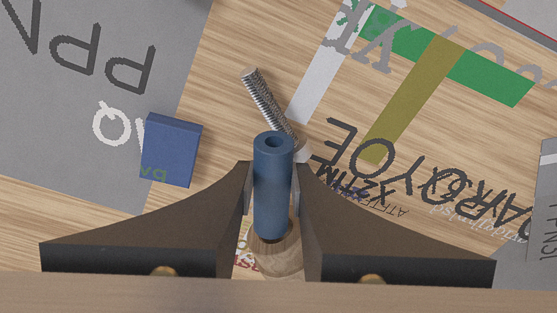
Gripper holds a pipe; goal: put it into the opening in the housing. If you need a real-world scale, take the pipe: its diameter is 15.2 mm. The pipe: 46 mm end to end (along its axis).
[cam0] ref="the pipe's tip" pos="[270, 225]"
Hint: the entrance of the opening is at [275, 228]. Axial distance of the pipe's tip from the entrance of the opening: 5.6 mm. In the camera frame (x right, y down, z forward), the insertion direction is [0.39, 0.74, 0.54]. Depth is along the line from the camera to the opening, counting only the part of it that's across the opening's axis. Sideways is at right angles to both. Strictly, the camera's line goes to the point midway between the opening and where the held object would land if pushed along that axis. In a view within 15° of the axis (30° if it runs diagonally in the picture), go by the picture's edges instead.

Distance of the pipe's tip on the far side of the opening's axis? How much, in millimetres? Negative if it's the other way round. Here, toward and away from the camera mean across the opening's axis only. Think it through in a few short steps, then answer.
Leading end at [270, 225], opening at [275, 228]
Gap along the axis ≈ 5.6 mm
Pushed straight in, it lands at [275, 234]
Its miss has a component of 4.6 px towards the camera
Scale that way ≈ 1.5 px/mm
Offset = 4.6 / 1.5 = 3.1 mm
So: -3.1
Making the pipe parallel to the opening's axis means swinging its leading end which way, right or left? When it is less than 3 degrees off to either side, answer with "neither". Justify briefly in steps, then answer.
Leading end at [270, 225]
30 mm back along its center line: [272, 175]
If it were straight, that would be at [240, 177]
The difference has a component of 28.1 px right
At about 2.53 px/mm, that's 28.1 / 2.53 = 11.1 mm
Its rear end leans asin(11.1 / 30) = 22° that way, so its leading end points left
So: Right
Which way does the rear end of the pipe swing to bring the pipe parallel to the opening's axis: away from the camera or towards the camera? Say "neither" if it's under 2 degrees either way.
Away
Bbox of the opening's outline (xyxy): [259, 214, 292, 242]
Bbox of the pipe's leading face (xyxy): [253, 213, 287, 239]
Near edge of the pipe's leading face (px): [276, 238]
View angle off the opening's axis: 48 degrees
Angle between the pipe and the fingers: 65 degrees
